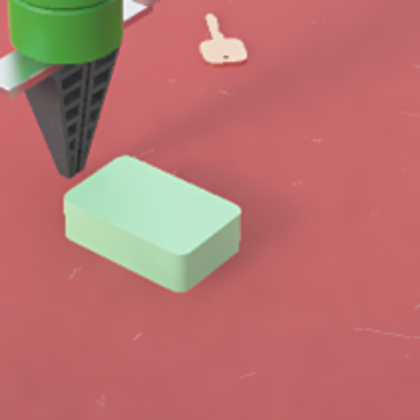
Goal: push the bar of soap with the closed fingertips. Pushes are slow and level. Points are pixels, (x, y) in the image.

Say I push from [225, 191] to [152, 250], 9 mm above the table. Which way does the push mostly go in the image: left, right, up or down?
left

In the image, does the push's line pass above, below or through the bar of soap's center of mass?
Below it

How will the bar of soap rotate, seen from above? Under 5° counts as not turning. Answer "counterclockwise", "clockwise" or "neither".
clockwise
